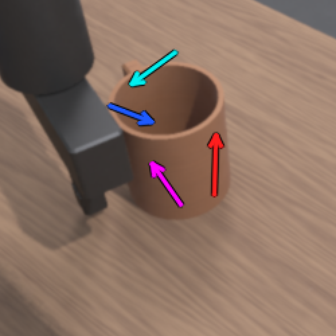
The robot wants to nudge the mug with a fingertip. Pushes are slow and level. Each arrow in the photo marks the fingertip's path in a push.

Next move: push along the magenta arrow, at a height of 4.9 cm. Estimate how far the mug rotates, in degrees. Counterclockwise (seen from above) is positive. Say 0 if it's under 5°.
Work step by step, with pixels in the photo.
The push goes from (181, 204) to (152, 163).
In the photo, it goes mostly up.
The center of mass is at (170, 143). Projected to the push's height, it's at (168, 128).
The push's line passes left of the center of mass.
Pushing up, left of the center of mass, turns it clockwise.
Answer: -14
